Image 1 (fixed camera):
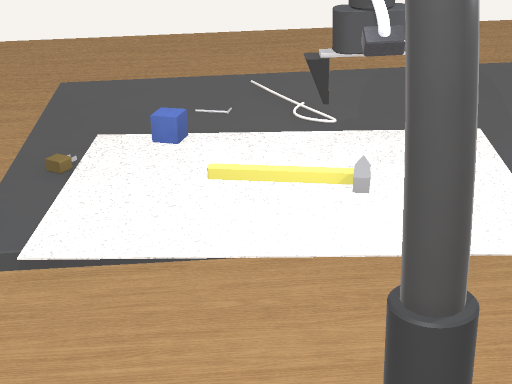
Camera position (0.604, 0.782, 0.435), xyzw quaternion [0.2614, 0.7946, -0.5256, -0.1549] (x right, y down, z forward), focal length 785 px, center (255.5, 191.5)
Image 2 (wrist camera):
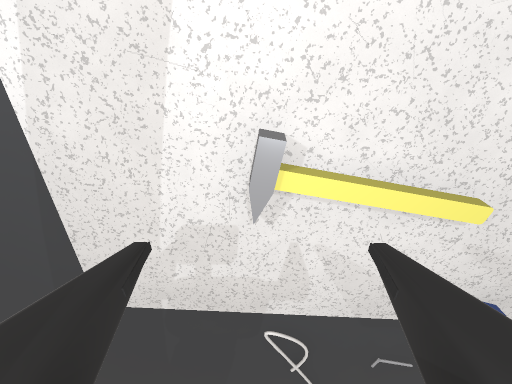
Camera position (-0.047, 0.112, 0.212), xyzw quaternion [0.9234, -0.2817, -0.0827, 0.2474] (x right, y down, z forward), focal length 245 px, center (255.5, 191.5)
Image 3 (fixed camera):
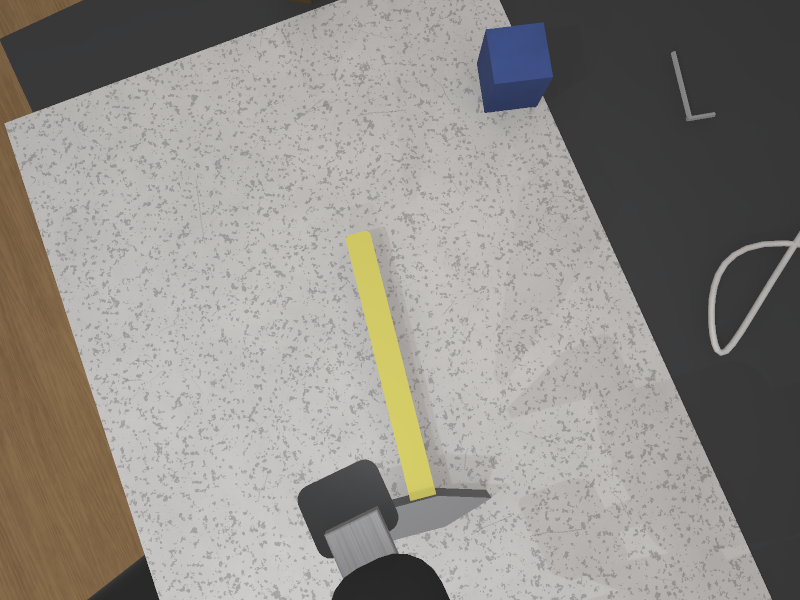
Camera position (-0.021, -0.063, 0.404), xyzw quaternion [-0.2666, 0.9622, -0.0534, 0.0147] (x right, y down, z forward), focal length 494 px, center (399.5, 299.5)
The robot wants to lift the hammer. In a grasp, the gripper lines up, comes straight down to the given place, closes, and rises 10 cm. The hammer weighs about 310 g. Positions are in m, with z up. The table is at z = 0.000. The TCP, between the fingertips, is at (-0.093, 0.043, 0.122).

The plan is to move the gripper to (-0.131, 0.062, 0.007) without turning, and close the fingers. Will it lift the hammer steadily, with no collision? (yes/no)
no

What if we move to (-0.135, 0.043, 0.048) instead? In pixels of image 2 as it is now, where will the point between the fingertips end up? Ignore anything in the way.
(216, 203)

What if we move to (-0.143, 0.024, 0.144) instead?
(196, 341)
